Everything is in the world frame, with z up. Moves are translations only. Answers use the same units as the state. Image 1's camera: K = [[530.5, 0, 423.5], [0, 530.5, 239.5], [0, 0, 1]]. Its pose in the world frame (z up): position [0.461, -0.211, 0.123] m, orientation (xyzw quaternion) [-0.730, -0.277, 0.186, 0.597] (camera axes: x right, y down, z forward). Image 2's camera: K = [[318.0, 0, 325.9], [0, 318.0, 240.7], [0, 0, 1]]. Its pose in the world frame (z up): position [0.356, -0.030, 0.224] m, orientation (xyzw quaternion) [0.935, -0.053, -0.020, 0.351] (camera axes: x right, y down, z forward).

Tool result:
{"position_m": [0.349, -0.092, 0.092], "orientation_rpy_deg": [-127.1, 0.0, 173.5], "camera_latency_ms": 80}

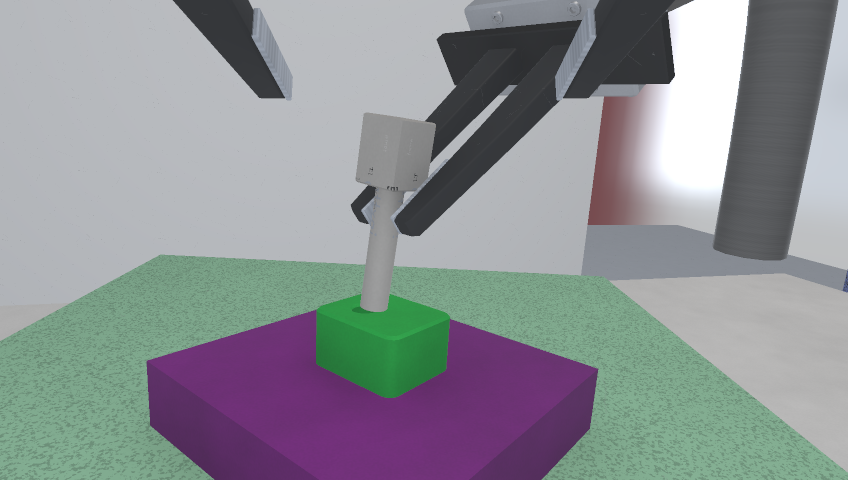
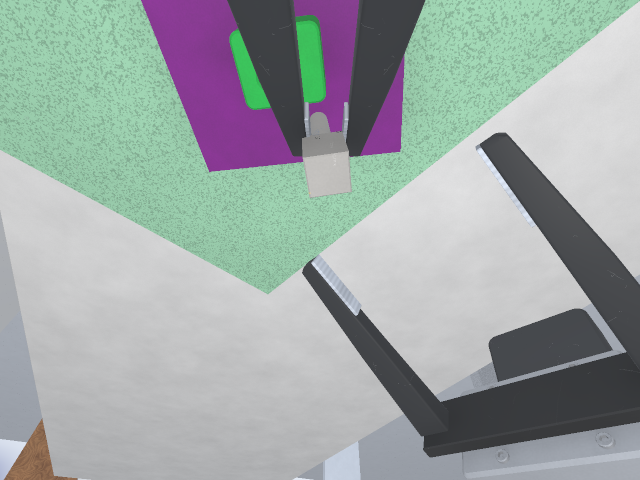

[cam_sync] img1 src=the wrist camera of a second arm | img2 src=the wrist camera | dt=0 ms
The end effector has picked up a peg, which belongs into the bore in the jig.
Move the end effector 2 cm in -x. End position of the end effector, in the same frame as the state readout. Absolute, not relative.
[0.329, -0.092, 0.092]

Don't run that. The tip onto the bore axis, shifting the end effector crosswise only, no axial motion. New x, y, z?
[0.326, -0.073, 0.092]
